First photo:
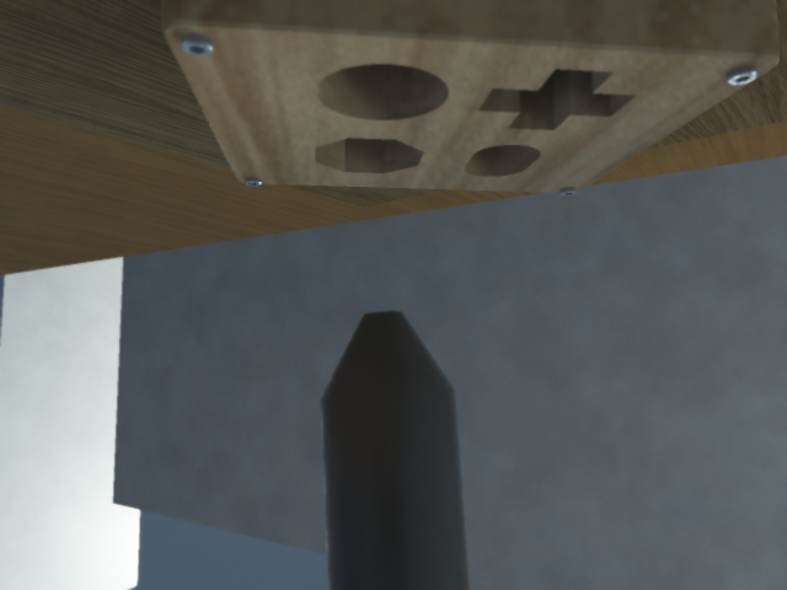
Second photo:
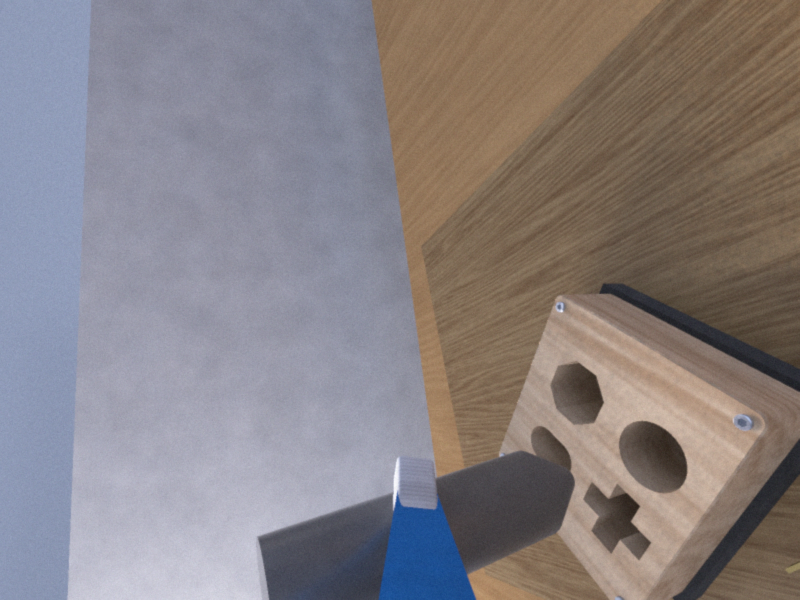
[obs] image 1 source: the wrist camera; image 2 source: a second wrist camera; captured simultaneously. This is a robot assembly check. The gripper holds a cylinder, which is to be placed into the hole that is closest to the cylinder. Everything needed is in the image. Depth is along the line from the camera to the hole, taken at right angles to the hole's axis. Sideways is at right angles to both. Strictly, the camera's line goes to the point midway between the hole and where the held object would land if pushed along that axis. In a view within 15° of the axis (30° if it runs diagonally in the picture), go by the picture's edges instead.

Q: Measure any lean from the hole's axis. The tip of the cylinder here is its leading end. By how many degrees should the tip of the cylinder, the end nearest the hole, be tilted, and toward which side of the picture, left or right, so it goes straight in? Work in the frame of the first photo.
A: 4° to the right
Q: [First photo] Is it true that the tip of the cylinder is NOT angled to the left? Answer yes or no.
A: no
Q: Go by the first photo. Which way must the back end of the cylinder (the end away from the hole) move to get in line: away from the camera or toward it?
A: Away from the camera
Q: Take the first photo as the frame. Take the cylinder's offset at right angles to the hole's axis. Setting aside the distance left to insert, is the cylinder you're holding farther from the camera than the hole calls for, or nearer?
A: Farther
